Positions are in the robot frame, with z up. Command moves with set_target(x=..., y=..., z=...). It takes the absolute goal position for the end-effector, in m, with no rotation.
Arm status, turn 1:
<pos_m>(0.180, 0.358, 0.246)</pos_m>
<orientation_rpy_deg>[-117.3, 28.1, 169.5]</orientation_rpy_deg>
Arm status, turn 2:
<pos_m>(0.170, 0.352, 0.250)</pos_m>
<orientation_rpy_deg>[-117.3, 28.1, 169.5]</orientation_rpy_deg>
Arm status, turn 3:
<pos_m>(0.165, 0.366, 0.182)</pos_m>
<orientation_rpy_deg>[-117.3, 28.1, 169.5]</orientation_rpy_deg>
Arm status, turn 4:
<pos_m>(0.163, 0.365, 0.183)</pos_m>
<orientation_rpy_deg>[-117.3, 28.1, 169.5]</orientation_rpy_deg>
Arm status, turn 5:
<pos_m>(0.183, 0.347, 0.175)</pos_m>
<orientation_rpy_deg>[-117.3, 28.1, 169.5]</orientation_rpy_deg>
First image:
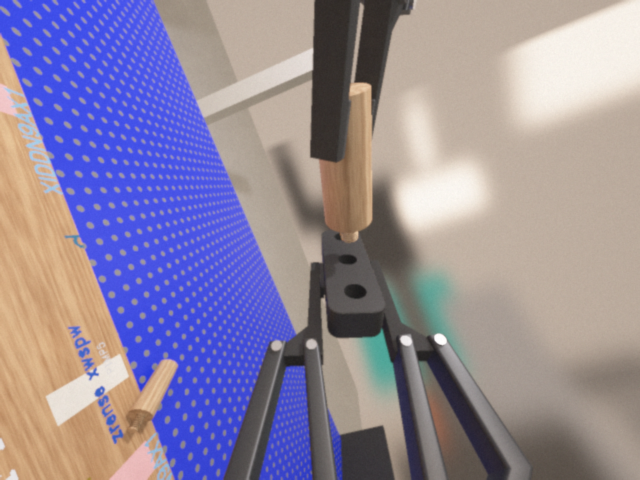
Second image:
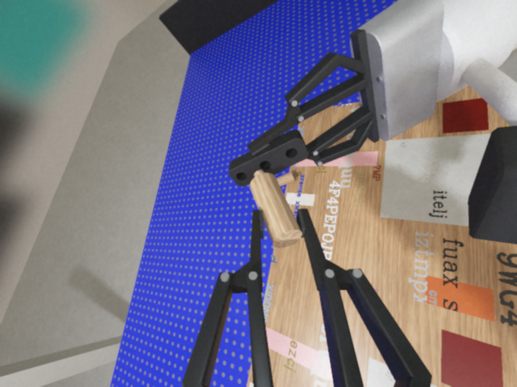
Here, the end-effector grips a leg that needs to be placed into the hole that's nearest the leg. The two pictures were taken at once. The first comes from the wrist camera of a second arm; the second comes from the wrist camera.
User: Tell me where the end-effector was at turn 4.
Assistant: (0.163, 0.365, 0.183)
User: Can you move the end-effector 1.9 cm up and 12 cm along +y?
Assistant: set_target(x=0.183, y=0.467, z=0.194)
